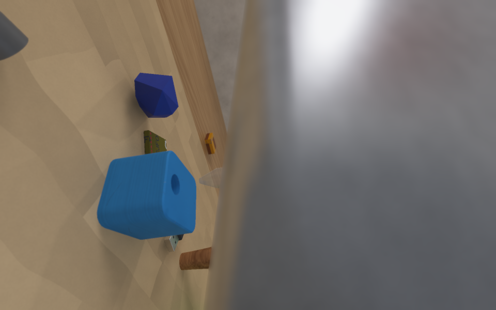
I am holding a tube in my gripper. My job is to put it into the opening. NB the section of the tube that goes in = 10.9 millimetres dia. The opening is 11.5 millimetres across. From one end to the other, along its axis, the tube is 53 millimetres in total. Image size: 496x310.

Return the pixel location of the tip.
(199, 180)

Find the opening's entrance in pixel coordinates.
(175, 184)

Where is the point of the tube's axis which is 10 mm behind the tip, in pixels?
(217, 178)

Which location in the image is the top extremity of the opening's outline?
(174, 174)

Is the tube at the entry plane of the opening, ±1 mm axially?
no

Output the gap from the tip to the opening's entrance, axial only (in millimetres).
13.3

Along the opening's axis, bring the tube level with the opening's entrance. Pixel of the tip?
(175, 184)

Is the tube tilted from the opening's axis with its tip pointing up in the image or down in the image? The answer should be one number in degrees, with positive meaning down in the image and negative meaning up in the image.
0

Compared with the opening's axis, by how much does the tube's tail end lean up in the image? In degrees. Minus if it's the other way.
0
